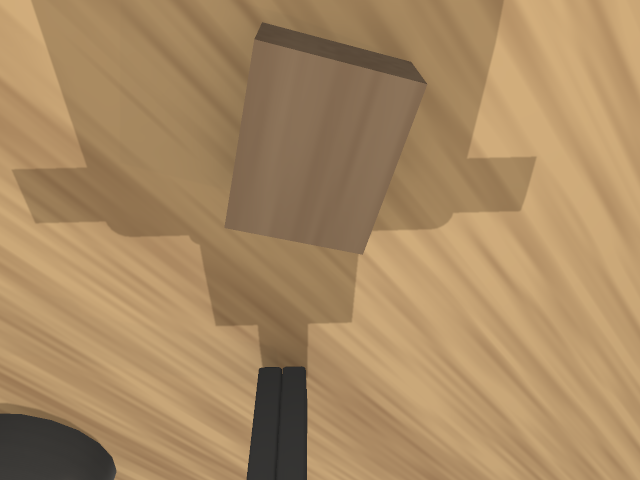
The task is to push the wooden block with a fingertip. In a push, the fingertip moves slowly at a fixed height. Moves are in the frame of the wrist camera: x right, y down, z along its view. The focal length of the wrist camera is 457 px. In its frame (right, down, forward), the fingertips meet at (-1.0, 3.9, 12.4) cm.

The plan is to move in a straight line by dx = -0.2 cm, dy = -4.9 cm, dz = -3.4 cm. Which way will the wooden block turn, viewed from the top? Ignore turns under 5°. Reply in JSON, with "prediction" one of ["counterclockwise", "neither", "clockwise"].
{"prediction": "clockwise"}
